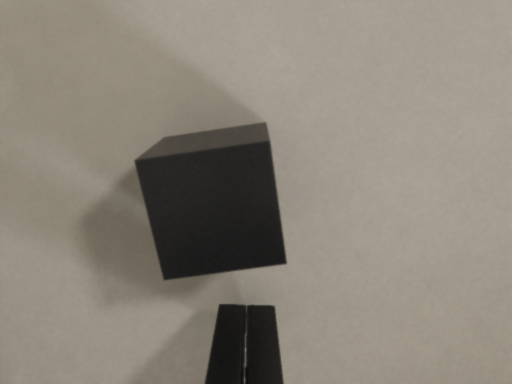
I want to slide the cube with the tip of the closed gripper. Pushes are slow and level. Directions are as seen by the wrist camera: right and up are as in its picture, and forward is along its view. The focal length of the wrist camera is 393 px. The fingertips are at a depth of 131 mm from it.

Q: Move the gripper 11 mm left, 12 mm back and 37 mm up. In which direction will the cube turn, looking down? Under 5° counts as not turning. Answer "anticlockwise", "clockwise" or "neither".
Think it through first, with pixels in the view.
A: The push goes from (246, 322) to (207, 212).
In the view, it goes mostly up.
The center of mass is at (219, 194). Projected to the push's height, it's at (221, 186).
The push's line passes left of the center of mass.
Pushing up, left of the center of mass, turns it clockwise.
Answer: clockwise
